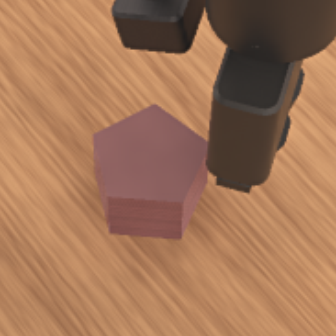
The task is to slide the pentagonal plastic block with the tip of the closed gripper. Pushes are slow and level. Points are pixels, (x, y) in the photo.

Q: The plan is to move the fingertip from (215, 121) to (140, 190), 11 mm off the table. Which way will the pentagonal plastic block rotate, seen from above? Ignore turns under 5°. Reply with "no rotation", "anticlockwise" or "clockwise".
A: no rotation
